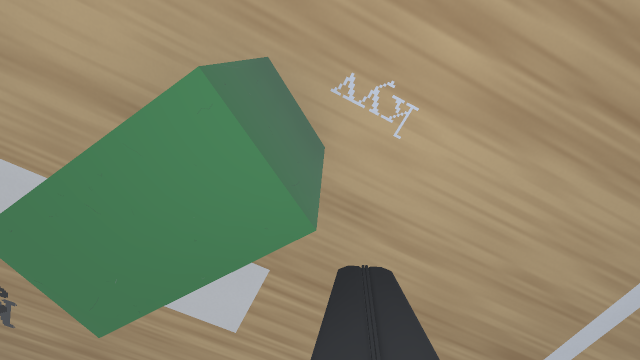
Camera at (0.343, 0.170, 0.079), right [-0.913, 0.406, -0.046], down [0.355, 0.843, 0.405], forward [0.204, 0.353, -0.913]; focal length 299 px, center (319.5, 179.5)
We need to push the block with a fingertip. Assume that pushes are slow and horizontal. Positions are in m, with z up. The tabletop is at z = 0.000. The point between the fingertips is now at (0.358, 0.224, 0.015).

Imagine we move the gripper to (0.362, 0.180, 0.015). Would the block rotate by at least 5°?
Yes.
